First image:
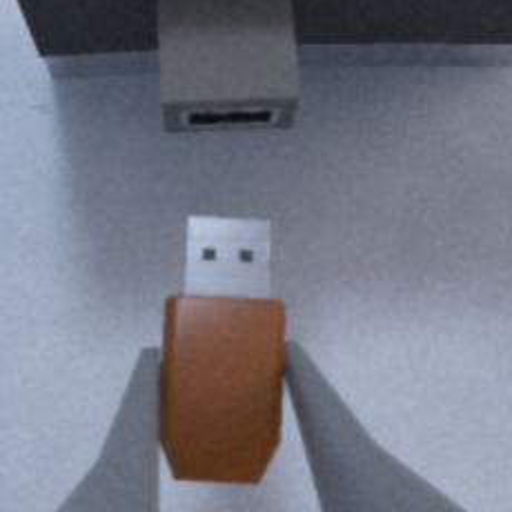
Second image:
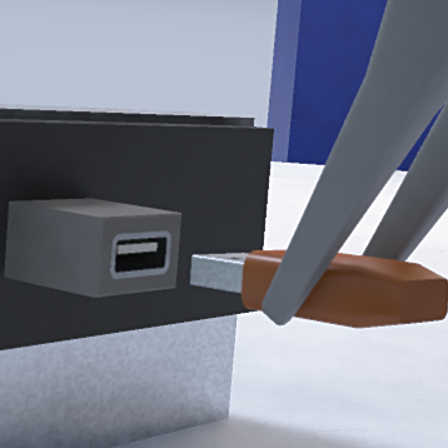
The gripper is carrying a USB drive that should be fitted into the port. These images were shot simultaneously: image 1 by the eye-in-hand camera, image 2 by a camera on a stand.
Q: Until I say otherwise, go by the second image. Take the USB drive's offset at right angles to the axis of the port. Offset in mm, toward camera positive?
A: 1 mm
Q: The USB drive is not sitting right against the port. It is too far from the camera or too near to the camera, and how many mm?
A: Too near to the camera, by 1 mm.
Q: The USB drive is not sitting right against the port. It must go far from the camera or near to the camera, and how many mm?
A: Far from the camera, by 1 mm.
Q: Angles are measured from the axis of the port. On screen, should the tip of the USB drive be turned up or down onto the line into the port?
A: up
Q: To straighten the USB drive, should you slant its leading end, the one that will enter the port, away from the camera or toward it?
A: toward
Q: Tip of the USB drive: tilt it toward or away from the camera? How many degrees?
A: Toward, 5.6°
